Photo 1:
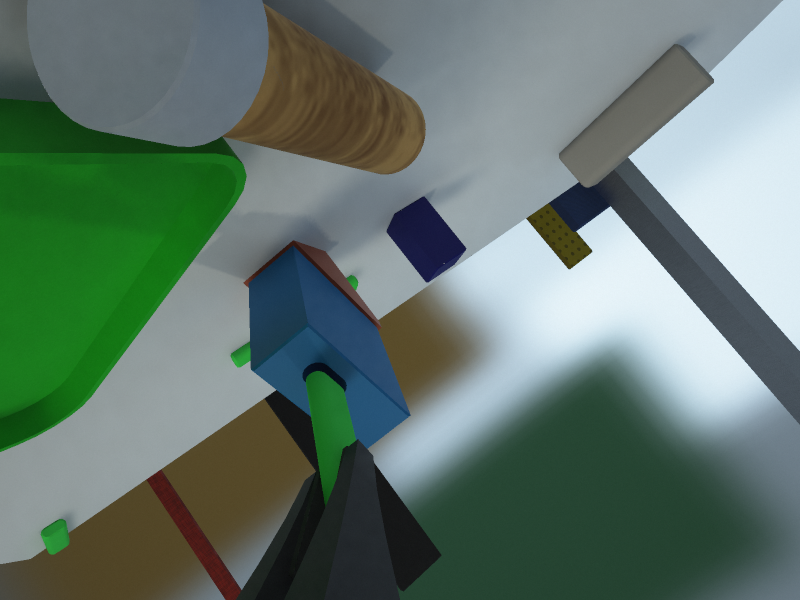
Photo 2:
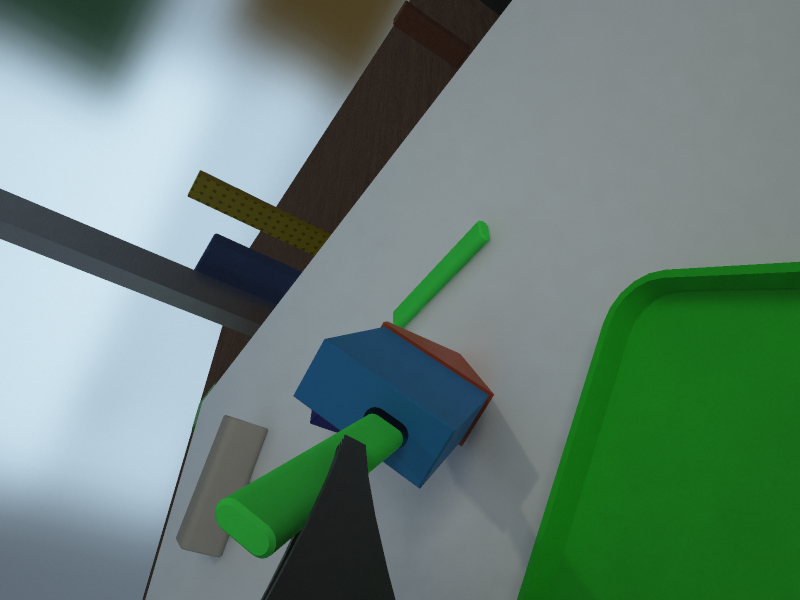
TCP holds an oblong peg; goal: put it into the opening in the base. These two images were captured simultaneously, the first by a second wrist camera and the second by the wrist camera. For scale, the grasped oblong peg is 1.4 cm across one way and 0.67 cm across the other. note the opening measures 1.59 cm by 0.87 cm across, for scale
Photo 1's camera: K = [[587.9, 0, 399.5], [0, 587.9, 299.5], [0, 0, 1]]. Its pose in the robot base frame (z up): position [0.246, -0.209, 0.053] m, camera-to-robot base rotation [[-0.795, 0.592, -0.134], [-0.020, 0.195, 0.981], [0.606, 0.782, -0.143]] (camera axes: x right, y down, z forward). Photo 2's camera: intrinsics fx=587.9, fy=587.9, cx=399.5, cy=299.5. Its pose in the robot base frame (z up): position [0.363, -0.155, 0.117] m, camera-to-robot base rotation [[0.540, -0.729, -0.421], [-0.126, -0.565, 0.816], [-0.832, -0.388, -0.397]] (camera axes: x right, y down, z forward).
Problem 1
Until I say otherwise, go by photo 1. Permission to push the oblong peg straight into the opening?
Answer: Yes. It's lined up and straight, so slide it straight in.

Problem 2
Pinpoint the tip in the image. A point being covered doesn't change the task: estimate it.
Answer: (324, 385)

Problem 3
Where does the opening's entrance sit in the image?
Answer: (324, 381)

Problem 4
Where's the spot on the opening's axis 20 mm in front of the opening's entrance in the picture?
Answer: (333, 423)

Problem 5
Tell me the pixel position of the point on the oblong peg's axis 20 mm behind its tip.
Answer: (333, 429)

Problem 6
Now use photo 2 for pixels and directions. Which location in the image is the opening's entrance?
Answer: (385, 427)

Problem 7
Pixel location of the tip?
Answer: (383, 430)

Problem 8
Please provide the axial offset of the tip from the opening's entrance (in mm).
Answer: 2.7

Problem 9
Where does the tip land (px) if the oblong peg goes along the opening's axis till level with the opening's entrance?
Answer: (386, 428)

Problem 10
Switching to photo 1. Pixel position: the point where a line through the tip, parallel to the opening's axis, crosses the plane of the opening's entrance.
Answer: (323, 380)

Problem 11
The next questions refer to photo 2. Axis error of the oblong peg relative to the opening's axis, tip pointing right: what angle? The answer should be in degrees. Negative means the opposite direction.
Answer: 0
